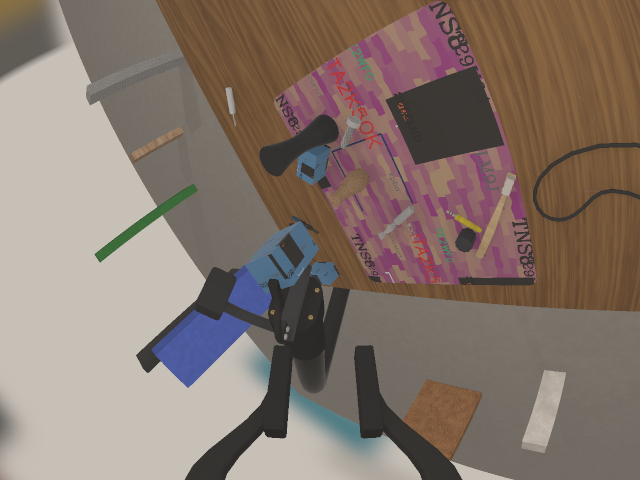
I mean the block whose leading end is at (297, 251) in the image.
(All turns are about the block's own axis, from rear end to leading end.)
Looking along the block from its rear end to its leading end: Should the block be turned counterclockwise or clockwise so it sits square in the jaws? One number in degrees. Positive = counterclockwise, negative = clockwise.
-16

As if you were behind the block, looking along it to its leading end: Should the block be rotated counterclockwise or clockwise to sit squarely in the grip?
Clockwise

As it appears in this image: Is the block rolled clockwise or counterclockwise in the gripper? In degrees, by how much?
Clockwise, 16 degrees
